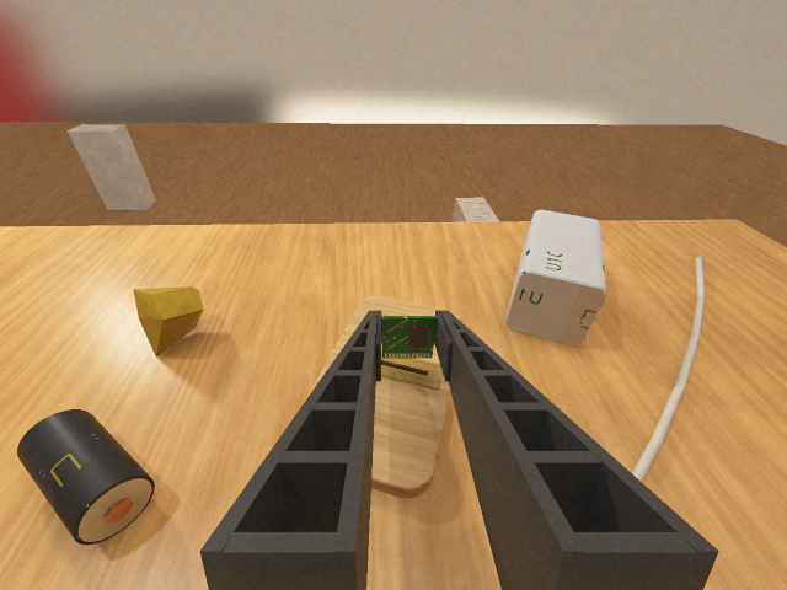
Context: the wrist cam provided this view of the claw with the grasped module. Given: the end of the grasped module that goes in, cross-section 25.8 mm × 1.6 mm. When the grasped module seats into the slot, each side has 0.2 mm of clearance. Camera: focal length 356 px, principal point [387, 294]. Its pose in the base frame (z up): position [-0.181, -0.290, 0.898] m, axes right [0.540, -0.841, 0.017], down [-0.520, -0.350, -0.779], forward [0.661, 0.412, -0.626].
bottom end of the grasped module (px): [407, 357]
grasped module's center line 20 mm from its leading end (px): [408, 331]
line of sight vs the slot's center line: 40 deg
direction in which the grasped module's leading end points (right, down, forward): [0.00, 0.73, 0.69]
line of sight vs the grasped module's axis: 37 deg
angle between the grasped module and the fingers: 65 deg

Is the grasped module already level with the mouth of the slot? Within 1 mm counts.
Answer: no
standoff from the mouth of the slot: 6.8 mm
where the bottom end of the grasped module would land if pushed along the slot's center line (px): [406, 365]

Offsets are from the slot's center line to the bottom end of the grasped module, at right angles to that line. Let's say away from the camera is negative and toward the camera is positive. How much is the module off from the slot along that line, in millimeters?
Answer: -1.5 mm

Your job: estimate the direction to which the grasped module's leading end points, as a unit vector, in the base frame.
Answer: [0.08, 0.03, -1.00]

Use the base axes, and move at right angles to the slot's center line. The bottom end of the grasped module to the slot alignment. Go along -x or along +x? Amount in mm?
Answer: 2.0 mm -x

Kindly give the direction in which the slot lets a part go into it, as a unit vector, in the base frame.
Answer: [0.00, 0.00, -1.00]

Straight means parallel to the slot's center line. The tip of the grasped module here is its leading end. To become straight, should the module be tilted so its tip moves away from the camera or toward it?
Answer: It should be tilted so its tip moves toward the camera.

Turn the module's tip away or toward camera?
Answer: toward

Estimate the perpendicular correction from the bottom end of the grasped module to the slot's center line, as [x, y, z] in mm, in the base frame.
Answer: [-2.0, 0.6, 0.0]

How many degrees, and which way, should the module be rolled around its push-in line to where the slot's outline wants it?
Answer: 17° clockwise.

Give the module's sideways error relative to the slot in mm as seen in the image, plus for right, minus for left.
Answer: +1.5 mm

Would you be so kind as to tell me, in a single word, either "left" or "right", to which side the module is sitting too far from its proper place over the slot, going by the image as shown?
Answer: right
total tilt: 5 deg
